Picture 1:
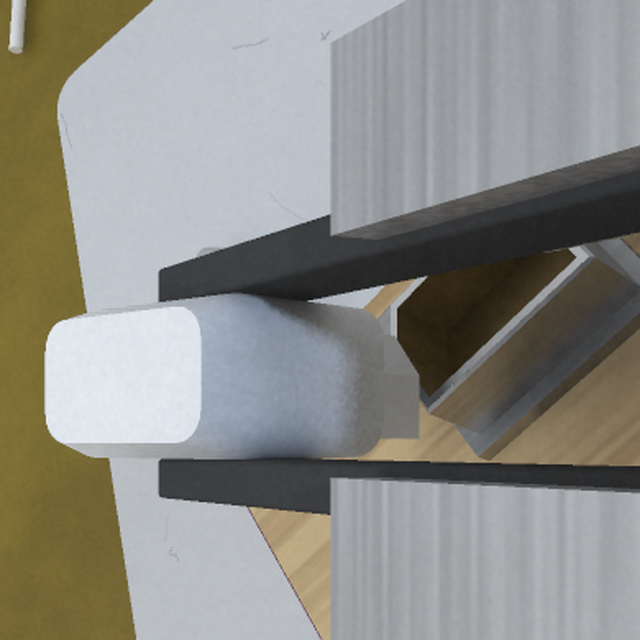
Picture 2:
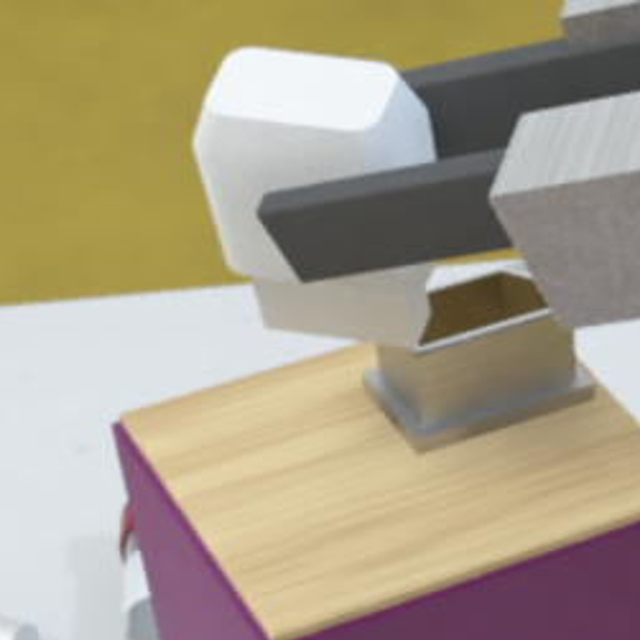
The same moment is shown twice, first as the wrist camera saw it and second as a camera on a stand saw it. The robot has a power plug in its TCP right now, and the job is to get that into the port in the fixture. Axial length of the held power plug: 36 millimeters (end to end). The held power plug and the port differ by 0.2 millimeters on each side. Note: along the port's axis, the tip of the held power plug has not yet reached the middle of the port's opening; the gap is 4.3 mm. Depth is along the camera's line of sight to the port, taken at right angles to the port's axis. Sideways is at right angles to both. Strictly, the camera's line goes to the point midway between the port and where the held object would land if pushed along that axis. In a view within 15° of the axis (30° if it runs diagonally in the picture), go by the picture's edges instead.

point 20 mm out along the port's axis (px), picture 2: (461, 175)
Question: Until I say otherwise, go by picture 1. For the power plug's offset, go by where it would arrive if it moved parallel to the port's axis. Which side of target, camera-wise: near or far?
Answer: Far.
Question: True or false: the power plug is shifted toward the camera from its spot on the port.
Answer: False
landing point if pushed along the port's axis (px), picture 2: (356, 337)
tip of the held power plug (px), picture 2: (353, 310)
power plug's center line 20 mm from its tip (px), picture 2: (326, 194)
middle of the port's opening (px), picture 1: (471, 294)
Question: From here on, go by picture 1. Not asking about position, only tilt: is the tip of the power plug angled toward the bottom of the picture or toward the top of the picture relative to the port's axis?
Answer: up
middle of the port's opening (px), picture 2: (472, 304)
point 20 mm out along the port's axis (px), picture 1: (370, 240)
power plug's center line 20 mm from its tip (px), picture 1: (229, 383)
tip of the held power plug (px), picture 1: (341, 389)
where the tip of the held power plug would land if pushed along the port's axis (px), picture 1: (362, 397)
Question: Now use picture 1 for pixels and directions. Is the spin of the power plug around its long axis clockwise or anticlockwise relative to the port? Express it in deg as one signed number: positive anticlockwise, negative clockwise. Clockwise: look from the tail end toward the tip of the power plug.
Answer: -43
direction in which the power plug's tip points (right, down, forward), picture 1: [0.75, 0.00, 0.67]
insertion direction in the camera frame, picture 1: [0.73, 0.20, 0.66]
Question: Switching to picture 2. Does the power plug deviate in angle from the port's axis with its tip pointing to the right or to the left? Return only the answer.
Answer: right
